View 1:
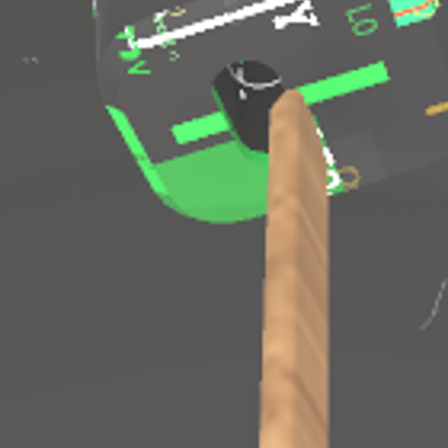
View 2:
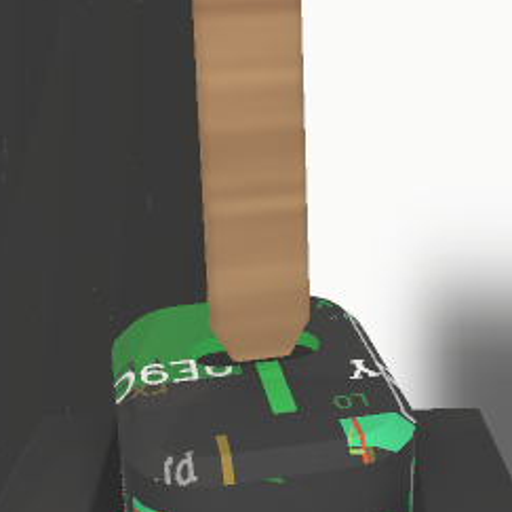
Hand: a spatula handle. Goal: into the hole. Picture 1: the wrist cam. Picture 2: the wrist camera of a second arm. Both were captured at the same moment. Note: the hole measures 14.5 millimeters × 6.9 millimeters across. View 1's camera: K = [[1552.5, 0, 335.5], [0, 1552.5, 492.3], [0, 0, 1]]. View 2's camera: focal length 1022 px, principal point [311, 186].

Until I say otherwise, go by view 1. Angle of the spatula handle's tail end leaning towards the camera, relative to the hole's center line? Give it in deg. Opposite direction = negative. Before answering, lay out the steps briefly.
If it were straight, the spatula handle would be seen about 42° from end-on
It's seen about 44° from end-on
Its tail end leans 44 - 42 = 2° away from the camera, so its leading end points towards the camera
So: -2
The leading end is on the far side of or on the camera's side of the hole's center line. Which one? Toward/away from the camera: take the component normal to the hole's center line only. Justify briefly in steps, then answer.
View 1: leading end at [300, 112], hole at [258, 114]
View 2: leading end at [261, 355], hole at [255, 347]
Let g be the gap along the axis, d the offset away from view 1's camera, and s the offset to the right in view 1
s ≈ 4.2 mm
In view 1 it looks 0.2 mm out along the axis: 0.67 g + 0.74 d - 0.01 s = 0.2
In view 2 it looks 0.6 mm across the axis (right is positive): -1.0 d - 0.06 s = 0.6
Solving: g = 1.3 mm, d = -0.9 mm
So: camera's side
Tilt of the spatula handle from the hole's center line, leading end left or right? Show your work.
Leading end at [300, 112]
30 mm back along its center line: [296, 345]
If it were straight, that would be at [331, 338]
The difference has a component of 36.2 px left
At about 10.95 px/mm, that's 36.2 / 10.95 = 3.3 mm
Its tail end leans asin(3.3 / 30) = 6° that way, so its leading end points right
So: right
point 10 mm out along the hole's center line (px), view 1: [266, 184]
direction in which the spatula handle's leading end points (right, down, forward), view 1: [0.00, -0.84, 0.54]
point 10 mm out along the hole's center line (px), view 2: [253, 266]
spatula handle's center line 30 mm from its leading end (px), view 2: [250, 77]
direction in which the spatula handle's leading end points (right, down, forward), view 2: [0.03, 0.97, 0.23]
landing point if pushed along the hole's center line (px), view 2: [261, 366]
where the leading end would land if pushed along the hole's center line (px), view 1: [298, 103]
